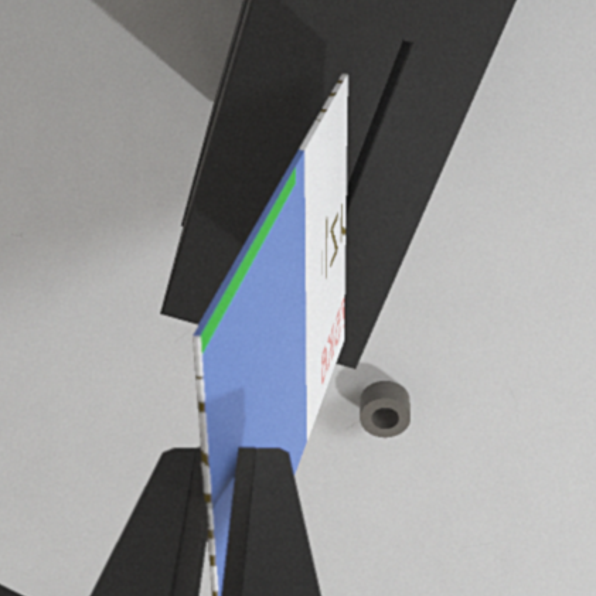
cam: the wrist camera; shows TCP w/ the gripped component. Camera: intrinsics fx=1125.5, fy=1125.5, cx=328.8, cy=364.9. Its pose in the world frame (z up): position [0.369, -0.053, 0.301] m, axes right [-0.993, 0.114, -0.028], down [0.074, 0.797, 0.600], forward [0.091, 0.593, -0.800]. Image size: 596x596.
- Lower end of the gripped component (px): (343, 216)
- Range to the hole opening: 21.2 cm
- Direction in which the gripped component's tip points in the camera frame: [0.20, -0.54, 0.81]
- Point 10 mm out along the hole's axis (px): (354, 203)
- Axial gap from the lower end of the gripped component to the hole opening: 5.1 mm
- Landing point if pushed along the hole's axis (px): (343, 203)
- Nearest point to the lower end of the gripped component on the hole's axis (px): (354, 190)
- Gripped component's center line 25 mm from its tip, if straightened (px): (340, 290)
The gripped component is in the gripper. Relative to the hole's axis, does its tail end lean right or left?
Left
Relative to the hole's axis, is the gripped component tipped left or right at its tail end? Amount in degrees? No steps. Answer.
10 degrees left
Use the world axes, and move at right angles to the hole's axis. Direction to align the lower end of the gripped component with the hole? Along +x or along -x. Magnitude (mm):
2.6 mm -x
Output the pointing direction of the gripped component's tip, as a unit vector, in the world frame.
[-0.17, 0.07, -0.98]
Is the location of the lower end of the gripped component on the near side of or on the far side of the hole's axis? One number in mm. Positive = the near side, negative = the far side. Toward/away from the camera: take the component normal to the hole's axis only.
-5.4
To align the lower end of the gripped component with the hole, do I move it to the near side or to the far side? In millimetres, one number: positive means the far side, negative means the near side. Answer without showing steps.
-5.4
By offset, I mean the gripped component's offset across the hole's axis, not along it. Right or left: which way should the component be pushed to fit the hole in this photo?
It should be pushed to the right.
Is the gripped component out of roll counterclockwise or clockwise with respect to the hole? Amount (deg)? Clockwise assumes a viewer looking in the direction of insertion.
18 degrees counterclockwise
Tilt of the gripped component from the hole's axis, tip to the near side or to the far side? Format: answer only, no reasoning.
Far side
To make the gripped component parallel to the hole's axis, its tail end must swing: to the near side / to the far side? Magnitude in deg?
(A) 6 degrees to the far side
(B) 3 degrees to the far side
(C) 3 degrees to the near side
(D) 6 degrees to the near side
B
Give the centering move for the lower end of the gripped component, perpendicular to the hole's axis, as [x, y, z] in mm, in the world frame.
[-2.6, -5.1, 0.0]
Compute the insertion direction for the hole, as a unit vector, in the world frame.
[0.00, 0.00, -1.00]
